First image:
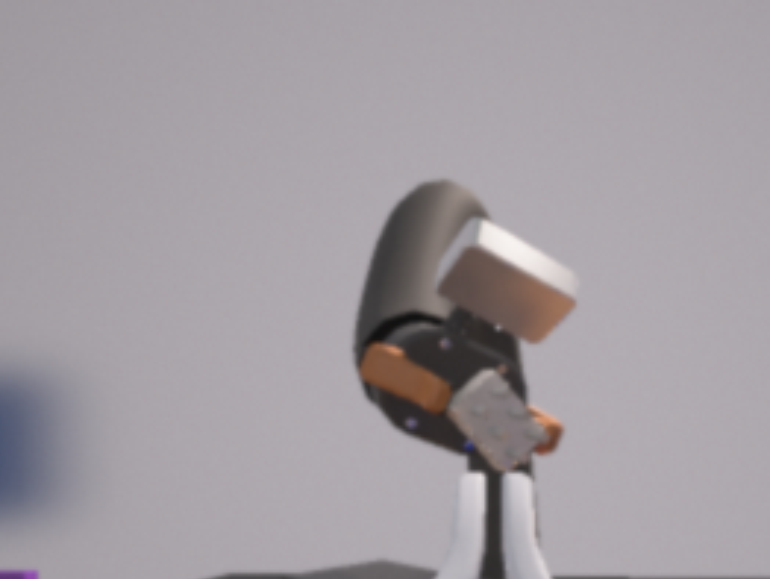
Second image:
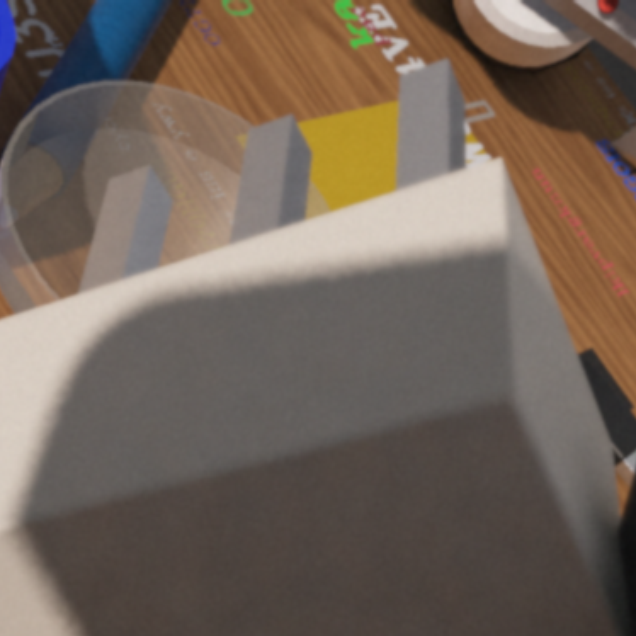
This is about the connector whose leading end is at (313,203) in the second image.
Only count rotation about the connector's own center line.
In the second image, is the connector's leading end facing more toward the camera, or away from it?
away
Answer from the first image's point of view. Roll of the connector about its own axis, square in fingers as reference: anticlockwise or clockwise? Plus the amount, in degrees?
27 deg clockwise
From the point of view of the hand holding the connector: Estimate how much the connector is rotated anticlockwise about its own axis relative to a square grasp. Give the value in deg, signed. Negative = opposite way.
27
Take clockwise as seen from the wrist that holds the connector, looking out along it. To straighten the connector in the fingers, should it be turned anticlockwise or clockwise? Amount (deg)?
27 deg clockwise
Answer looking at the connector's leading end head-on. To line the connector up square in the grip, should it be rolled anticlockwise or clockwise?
anticlockwise
